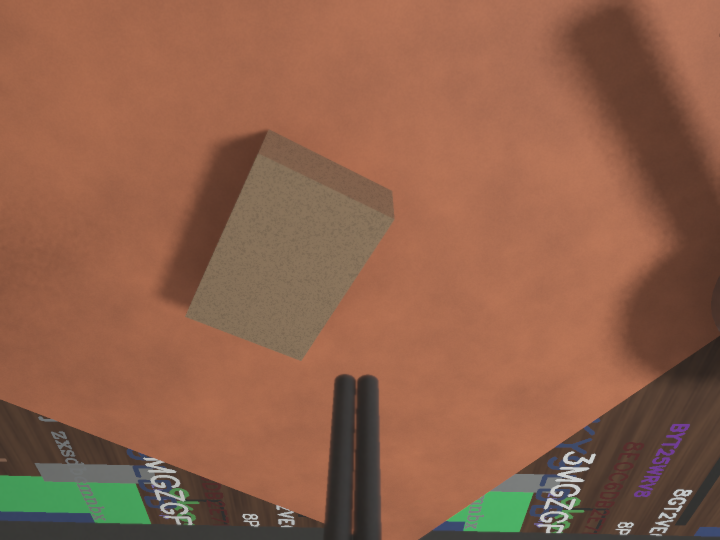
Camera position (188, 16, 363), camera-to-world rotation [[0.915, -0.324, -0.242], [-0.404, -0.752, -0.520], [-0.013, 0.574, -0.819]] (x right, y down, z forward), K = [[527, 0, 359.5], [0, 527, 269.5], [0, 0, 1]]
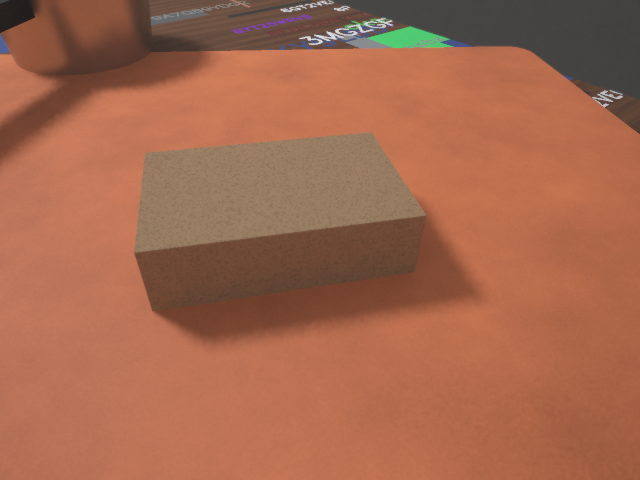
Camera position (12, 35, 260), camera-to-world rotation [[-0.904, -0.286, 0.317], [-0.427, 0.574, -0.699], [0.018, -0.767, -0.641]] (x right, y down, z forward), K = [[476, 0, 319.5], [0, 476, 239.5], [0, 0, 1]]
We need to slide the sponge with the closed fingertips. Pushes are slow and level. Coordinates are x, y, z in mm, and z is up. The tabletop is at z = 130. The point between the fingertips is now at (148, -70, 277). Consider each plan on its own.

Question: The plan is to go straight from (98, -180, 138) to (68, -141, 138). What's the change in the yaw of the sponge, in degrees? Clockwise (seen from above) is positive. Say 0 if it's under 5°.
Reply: 15

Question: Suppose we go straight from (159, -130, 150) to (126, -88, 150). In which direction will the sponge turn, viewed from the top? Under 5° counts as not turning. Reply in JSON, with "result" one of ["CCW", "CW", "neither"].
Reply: {"result": "CCW"}

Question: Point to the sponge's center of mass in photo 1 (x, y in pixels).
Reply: (286, 255)

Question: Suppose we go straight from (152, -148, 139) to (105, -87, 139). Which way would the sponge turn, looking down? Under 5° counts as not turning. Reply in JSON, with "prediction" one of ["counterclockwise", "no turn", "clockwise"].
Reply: {"prediction": "counterclockwise"}

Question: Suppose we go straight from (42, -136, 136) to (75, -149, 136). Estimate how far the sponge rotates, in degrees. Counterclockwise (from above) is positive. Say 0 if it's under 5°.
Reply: 14

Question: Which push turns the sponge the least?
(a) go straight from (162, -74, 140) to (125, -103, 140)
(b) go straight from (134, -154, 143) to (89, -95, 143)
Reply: (b)

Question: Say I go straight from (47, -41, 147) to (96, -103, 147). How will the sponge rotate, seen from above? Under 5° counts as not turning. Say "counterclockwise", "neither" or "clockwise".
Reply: neither

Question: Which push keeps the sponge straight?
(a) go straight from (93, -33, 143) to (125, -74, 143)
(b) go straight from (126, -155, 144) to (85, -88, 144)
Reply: (b)

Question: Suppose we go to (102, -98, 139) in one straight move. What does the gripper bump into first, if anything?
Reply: The sponge

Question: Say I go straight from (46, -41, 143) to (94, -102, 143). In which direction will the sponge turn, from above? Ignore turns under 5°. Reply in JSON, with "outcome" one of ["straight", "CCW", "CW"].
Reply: {"outcome": "straight"}

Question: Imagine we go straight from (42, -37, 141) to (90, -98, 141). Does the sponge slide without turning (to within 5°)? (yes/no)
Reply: yes

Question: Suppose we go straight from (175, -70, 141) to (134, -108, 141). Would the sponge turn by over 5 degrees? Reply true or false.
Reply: true

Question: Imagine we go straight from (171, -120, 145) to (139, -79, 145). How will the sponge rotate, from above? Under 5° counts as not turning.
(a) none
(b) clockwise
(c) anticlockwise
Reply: c

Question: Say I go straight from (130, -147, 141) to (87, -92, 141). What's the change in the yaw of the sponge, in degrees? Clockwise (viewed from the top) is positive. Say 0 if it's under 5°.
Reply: 0

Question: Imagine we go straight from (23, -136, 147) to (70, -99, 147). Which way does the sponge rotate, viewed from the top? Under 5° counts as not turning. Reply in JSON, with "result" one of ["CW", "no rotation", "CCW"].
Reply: {"result": "CW"}
